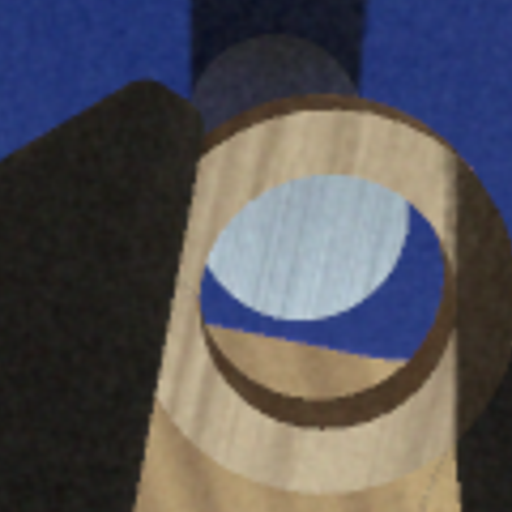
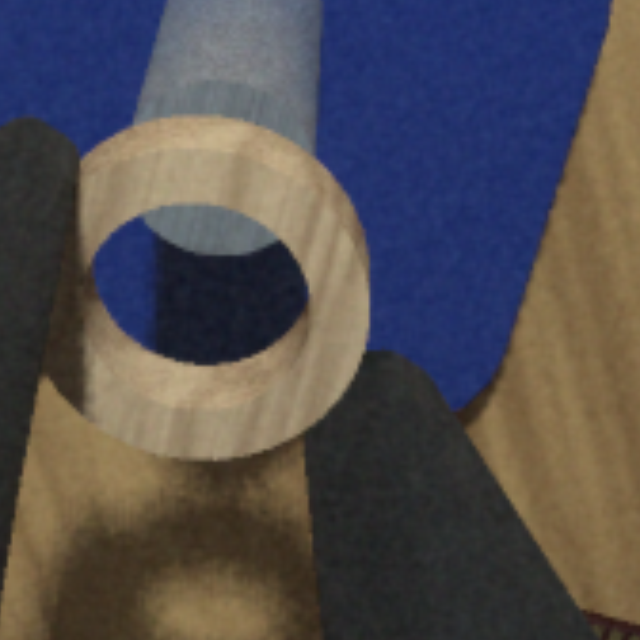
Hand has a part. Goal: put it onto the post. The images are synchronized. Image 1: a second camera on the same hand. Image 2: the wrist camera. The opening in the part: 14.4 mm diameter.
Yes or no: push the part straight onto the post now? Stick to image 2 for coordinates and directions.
Yes. It's lined up and straight, so slide it straight on.
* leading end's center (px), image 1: (320, 277)
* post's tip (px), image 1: (302, 215)
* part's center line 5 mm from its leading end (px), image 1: (327, 300)
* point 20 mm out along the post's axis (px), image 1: (326, 297)
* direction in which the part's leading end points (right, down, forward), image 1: [-0.08, -0.05, 1.00]
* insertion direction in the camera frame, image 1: [-0.08, -0.05, 1.00]
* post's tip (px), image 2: (218, 169)
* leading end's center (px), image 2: (202, 267)
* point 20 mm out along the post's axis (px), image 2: (197, 304)
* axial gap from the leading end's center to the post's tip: 15.3 mm
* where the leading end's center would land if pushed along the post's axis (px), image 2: (218, 168)
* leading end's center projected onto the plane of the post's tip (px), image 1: (303, 216)
